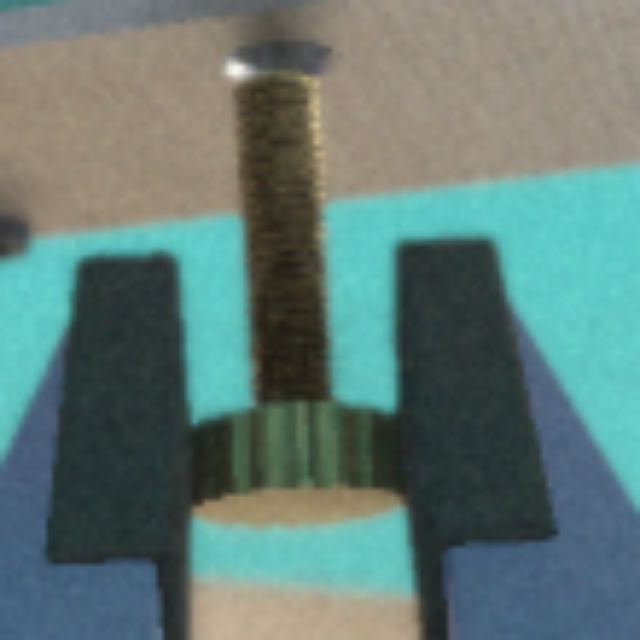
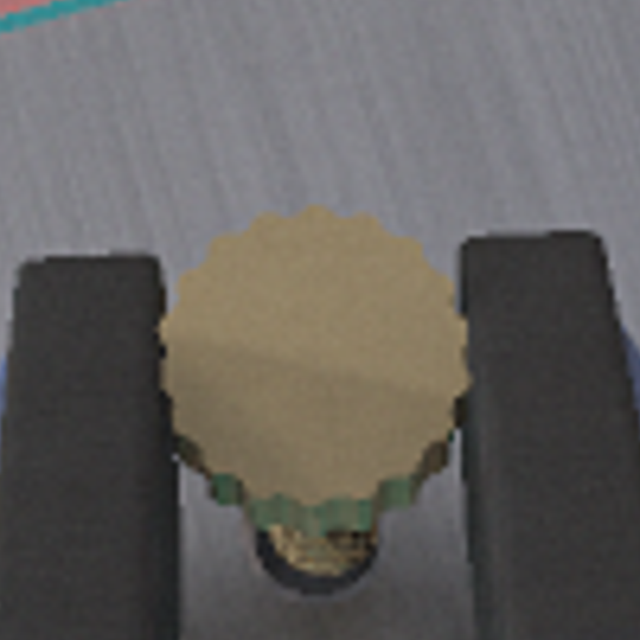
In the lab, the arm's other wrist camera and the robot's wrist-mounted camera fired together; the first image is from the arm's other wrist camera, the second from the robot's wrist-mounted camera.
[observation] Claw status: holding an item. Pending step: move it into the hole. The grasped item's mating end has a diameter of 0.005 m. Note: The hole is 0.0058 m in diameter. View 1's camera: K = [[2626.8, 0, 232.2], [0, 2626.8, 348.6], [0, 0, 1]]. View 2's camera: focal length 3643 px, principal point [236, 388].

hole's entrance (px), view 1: [281, 61]
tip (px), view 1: [275, 84]
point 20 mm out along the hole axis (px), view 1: [298, 401]
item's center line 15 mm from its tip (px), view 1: [289, 339]
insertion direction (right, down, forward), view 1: [-0.04, -0.97, 0.25]
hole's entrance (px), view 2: [316, 530]
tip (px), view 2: [324, 522]
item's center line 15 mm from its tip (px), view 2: [318, 425]
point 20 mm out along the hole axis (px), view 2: [309, 400]
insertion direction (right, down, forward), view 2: [0.04, 0.29, 0.96]
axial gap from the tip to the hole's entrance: 1.4 mm
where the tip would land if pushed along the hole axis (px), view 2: [324, 530]
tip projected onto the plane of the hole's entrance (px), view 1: [274, 61]
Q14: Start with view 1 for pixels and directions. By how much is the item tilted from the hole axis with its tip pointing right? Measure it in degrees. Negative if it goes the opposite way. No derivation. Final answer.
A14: 0
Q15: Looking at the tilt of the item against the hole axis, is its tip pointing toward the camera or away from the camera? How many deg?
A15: 0°
